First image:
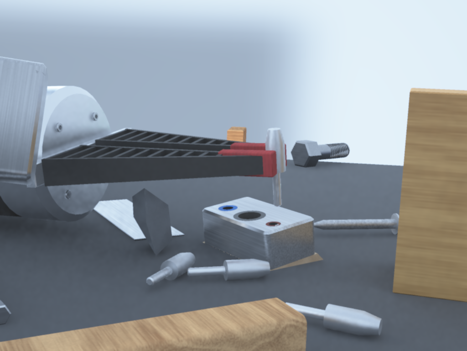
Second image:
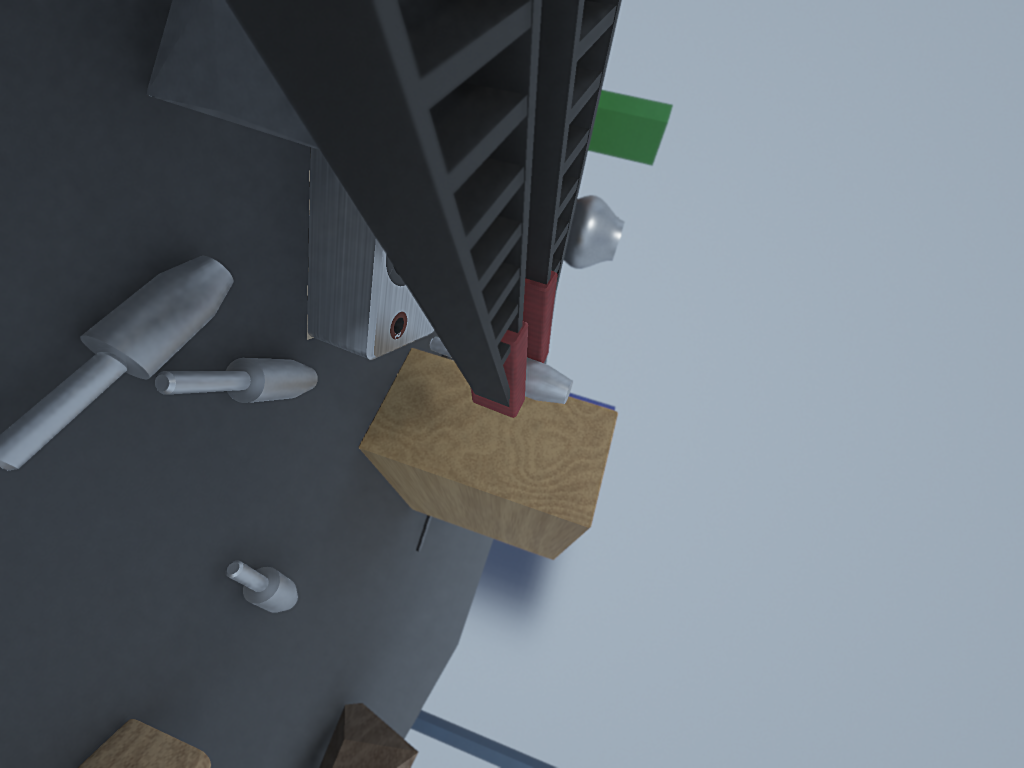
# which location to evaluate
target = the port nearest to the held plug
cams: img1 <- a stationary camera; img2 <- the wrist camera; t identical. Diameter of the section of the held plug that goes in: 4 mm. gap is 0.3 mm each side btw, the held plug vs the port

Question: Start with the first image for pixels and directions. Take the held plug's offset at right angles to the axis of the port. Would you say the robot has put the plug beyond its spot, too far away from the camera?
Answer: No

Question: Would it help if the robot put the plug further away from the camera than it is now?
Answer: Yes

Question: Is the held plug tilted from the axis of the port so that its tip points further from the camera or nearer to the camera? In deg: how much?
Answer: 0.0°

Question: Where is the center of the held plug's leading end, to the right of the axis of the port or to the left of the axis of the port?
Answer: Right
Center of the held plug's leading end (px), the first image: (277, 205)
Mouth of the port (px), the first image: (273, 223)
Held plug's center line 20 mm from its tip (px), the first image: (276, 166)
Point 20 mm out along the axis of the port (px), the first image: (271, 185)
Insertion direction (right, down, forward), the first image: [0.06, 0.97, 0.25]
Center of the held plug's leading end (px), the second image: (432, 342)
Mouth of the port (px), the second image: (398, 325)
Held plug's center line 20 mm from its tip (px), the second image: (499, 367)
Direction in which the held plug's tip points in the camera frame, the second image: [-0.91, -0.34, 0.23]
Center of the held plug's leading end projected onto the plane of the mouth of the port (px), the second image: (401, 331)
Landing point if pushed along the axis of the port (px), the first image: (278, 224)

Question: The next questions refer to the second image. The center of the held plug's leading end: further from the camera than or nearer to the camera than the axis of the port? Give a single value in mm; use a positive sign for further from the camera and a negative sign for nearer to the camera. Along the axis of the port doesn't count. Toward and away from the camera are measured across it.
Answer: +2

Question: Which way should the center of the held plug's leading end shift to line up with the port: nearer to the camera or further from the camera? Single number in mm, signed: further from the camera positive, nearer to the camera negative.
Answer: -2
